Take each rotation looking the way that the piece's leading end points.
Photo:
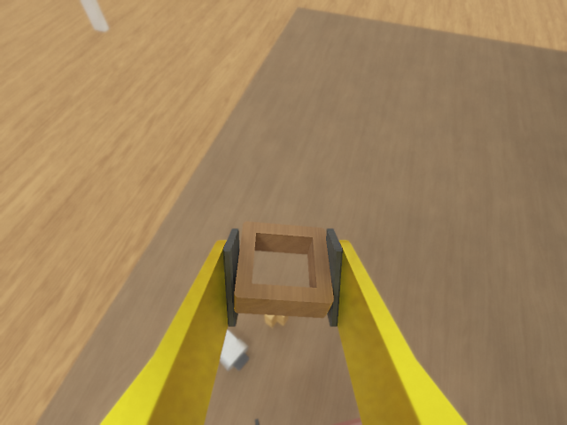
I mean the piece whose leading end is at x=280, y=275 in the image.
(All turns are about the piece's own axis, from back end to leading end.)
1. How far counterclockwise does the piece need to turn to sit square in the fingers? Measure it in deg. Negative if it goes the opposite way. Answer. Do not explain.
0
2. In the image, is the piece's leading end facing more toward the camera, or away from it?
Away
